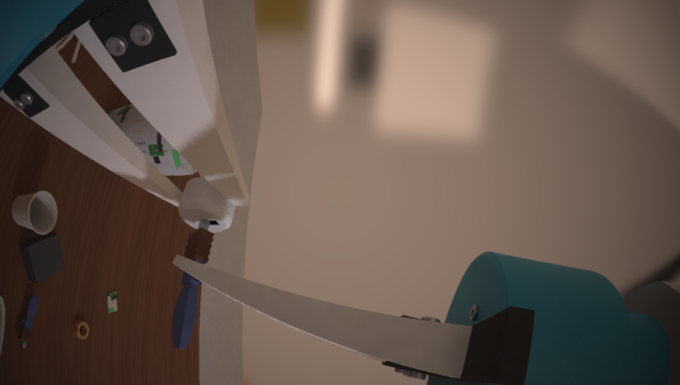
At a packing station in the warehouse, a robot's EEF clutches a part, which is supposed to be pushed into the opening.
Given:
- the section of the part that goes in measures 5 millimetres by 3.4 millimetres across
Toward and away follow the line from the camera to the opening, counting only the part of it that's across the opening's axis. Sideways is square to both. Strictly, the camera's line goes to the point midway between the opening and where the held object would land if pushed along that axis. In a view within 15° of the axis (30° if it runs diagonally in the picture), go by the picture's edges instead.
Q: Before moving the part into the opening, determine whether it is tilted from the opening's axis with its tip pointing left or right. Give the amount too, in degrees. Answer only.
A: 0°

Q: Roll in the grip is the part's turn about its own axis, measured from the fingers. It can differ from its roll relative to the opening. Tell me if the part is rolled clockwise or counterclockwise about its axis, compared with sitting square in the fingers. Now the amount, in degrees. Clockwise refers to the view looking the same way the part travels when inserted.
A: Can't tell exactly from this view: probably between 7° clockwise and 40° counterclockwise. I'd look again from closer, or from another side.

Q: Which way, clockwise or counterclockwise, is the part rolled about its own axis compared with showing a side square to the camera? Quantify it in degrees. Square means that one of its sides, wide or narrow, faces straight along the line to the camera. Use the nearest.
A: Unclear from this view: somewhere between 44° clockwise and 3° counterclockwise. A closer look or another angle would help.

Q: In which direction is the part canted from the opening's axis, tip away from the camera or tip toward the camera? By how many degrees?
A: 0°

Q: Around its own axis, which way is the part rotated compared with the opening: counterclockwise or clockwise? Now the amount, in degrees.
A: Hard to tell from this view: probably between 9° counterclockwise and 56° counterclockwise. I'd look again from closer, or from another side.
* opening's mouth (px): x=213, y=222
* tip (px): x=204, y=221
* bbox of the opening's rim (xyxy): [206, 220, 219, 225]
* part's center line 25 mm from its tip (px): x=192, y=269
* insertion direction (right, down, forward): [0.01, -0.81, 0.58]
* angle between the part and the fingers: 71°
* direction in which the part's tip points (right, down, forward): [0.01, -0.81, 0.58]

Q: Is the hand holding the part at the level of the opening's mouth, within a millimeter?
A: yes
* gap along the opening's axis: 0 mm
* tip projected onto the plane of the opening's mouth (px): x=205, y=220
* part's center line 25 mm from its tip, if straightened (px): x=192, y=269
